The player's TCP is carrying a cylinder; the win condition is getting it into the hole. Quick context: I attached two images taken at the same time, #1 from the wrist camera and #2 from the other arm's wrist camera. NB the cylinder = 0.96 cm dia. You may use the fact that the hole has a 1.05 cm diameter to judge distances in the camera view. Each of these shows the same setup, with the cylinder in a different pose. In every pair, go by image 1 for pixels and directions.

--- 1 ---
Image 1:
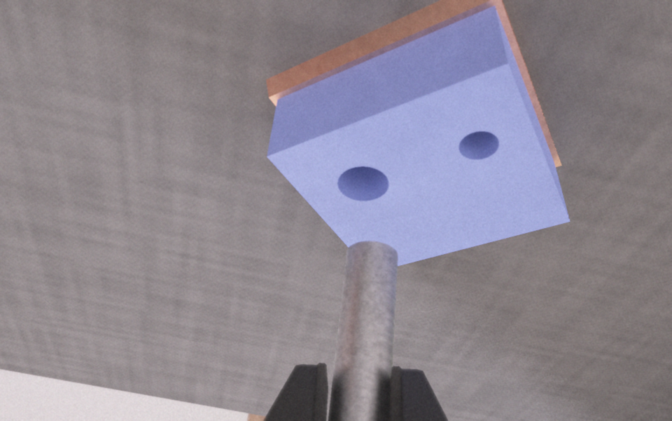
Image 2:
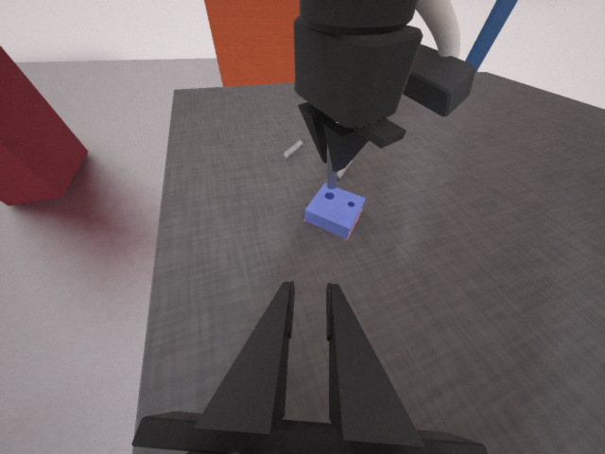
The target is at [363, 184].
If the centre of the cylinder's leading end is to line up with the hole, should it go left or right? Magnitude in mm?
Left, 2.1 mm

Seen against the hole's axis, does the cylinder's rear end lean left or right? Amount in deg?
Left, 3.2 degrees

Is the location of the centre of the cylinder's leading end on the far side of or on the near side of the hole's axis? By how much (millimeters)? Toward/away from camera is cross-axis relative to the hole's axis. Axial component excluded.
Far side, 1.5 mm
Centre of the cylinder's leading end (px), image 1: [372, 254]
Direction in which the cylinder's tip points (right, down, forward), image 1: [0.11, -0.82, 0.56]

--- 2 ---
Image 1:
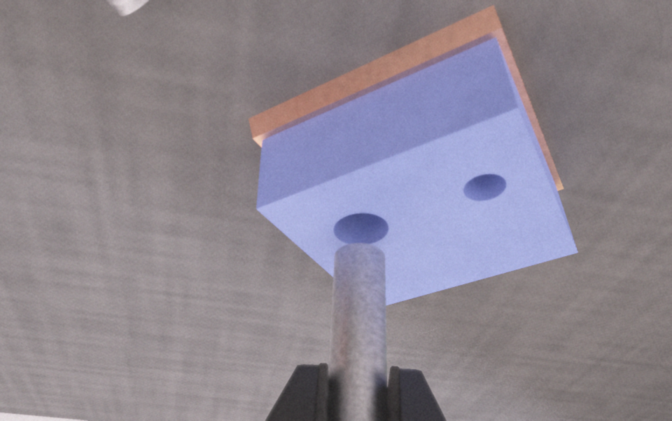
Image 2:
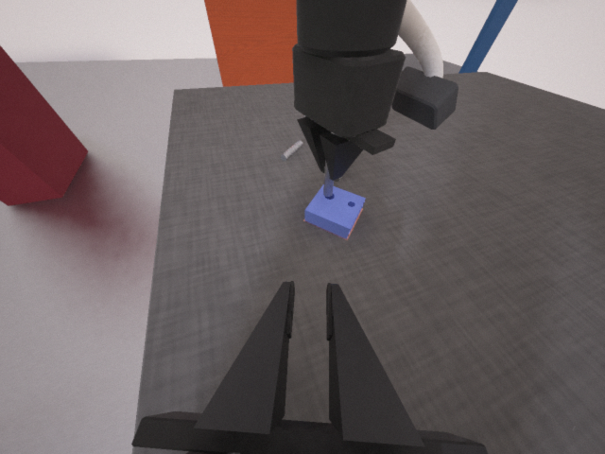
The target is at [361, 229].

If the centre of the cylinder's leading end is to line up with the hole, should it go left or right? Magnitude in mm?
Right, 0.5 mm

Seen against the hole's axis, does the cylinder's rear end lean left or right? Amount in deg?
Left, 3.3 degrees

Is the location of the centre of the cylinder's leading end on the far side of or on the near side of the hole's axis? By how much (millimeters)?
Far side, 2.8 mm
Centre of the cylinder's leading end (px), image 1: [359, 257]
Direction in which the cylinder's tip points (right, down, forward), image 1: [0.04, -0.80, 0.60]

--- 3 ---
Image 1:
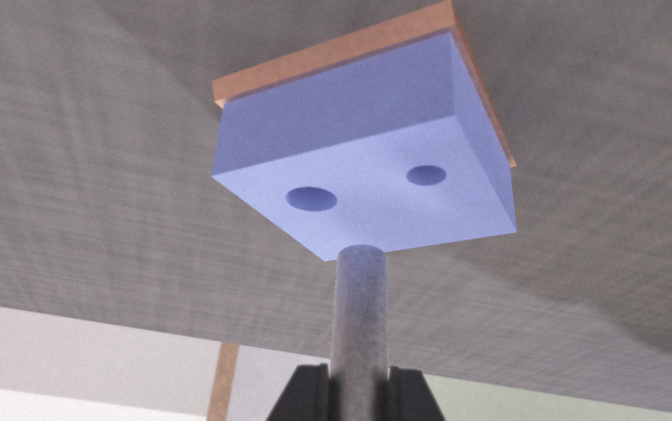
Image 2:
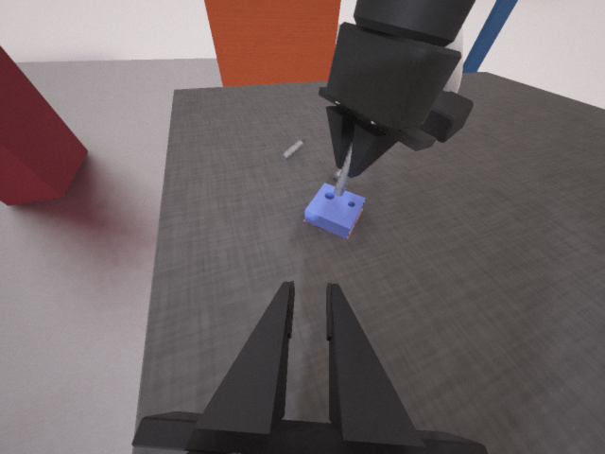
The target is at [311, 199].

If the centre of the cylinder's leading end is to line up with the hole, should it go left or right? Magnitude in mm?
Left, 10.5 mm

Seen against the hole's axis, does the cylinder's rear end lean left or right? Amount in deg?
Left, 0.5 degrees

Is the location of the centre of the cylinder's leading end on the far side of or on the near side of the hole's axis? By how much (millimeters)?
Near side, 0.8 mm
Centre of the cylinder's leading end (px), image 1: [362, 259]
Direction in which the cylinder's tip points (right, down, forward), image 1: [0.05, -0.78, 0.62]

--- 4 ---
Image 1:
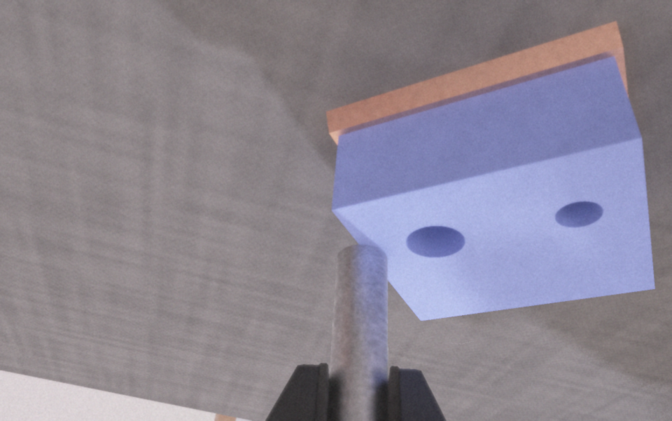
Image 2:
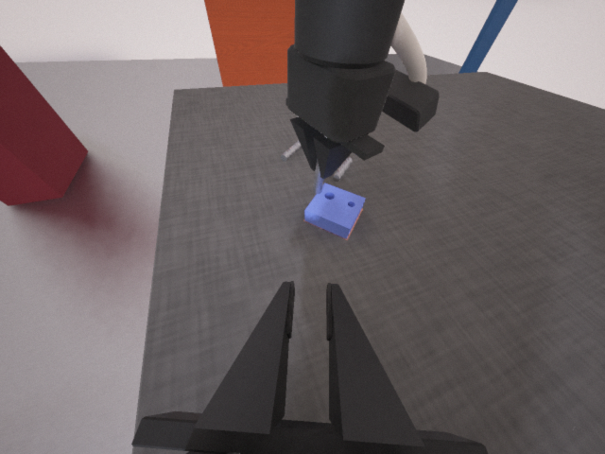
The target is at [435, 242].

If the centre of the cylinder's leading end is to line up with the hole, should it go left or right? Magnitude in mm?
Right, 13.3 mm

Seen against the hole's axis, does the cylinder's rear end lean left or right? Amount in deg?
Right, 1.2 degrees

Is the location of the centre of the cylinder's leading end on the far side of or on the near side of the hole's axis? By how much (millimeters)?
Far side, 5.6 mm
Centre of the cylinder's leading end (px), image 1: [362, 259]
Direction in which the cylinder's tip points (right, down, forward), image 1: [0.05, -0.78, 0.62]
